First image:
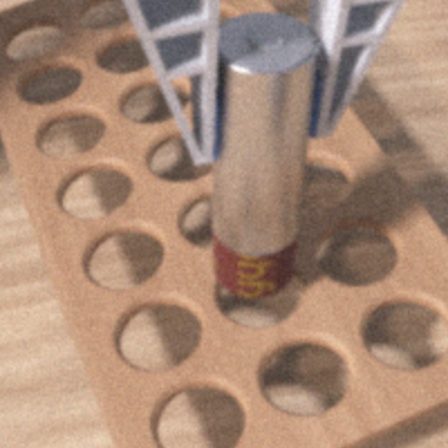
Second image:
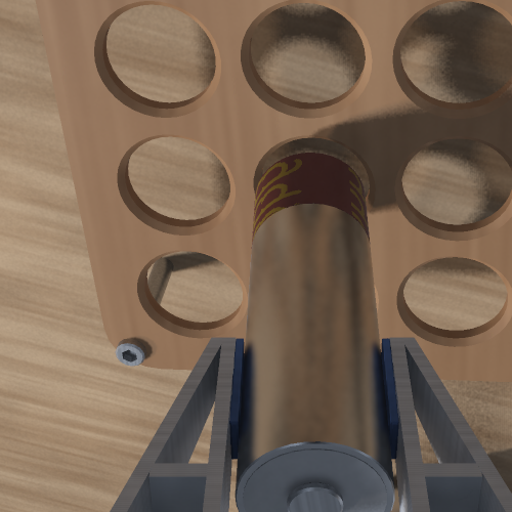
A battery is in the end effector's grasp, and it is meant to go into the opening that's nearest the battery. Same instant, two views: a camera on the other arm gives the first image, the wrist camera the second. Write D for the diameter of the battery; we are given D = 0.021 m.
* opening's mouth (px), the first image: [260, 288]
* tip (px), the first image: [254, 266]
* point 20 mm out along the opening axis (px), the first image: [253, 240]
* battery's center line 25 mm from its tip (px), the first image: [257, 197]
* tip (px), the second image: [310, 198]
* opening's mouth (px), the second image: [314, 188]
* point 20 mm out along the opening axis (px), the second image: [302, 249]
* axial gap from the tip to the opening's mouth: 6.9 mm
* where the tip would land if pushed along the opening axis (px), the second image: [313, 178]
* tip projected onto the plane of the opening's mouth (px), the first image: [256, 282]
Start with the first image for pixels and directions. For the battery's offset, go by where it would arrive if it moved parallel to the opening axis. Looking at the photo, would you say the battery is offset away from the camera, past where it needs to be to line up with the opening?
Yes
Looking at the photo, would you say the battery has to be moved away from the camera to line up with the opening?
No
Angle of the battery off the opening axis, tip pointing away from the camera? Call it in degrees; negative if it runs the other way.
-1
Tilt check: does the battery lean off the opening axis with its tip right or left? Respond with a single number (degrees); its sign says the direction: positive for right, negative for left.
-7
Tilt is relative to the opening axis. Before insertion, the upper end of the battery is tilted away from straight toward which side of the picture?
Right
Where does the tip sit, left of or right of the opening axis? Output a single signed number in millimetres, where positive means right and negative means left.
-0.6
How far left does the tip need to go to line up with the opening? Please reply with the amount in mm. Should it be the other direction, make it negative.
-0.6
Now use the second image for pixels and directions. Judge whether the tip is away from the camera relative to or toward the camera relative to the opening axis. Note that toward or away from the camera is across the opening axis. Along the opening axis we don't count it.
toward
